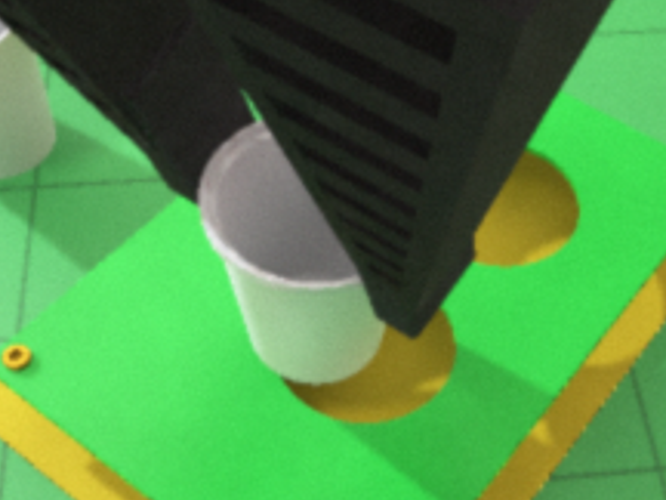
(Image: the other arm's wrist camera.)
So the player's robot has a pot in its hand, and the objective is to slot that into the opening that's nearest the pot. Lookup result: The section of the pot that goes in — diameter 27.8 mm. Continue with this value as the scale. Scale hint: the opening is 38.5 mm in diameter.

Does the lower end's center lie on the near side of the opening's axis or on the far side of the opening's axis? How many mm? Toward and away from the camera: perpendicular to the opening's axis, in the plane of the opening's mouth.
Far side, 3.7 mm

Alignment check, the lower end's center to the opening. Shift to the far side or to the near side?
Near side

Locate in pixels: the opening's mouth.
(364, 342)

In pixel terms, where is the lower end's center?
(316, 326)

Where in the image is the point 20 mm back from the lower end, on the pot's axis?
(315, 268)

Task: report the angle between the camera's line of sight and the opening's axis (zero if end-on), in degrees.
33°

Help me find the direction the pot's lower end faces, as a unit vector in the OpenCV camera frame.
[-0.06, 0.47, 0.88]

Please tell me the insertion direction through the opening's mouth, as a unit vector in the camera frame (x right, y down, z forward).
[-0.02, 0.49, 0.87]

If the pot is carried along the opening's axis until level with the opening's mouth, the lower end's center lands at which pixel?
(316, 329)

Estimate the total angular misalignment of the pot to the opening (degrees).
3°
